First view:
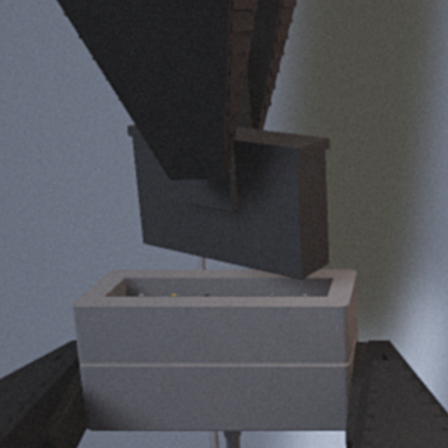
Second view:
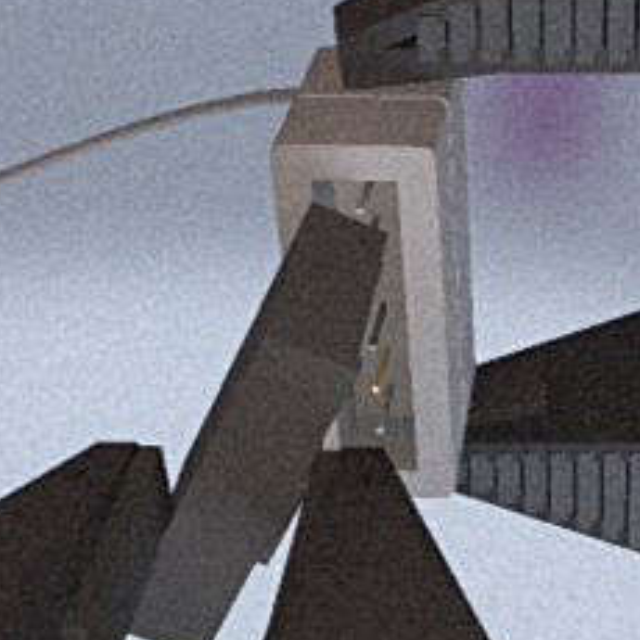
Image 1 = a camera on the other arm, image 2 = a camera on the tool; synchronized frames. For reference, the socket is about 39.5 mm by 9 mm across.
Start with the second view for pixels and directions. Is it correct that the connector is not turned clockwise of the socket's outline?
No
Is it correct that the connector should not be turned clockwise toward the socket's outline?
Yes
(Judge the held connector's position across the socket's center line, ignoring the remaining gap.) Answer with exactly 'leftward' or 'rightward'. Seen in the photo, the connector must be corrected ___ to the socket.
rightward
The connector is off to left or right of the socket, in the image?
Left
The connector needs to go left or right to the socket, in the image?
Right
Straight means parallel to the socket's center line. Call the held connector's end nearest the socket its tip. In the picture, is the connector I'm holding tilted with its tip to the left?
Yes
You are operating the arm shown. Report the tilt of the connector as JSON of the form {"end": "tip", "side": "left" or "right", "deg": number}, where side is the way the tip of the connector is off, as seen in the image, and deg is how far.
{"end": "tip", "side": "left", "deg": 2}
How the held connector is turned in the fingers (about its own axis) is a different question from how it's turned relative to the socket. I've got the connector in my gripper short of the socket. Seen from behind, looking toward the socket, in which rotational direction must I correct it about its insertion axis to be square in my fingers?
Counter-clockwise
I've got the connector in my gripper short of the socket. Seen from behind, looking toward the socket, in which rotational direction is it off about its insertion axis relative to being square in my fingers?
Clockwise
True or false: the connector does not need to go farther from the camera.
True
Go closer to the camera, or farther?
Closer.
